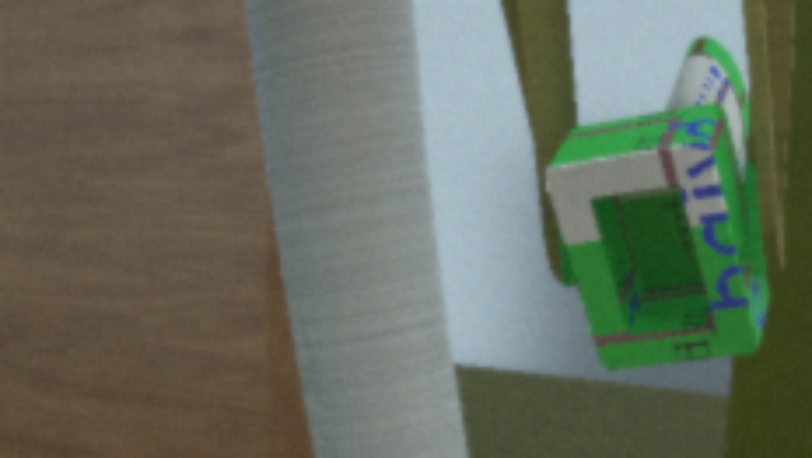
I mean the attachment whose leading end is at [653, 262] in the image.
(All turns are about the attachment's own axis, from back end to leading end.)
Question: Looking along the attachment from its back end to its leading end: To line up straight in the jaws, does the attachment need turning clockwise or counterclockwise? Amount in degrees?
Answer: counterclockwise, 7 degrees
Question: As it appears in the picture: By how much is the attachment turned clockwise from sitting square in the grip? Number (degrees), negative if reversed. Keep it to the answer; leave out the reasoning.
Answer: -7
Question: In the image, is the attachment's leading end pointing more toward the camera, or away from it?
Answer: toward
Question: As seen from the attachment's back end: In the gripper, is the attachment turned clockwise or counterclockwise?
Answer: clockwise
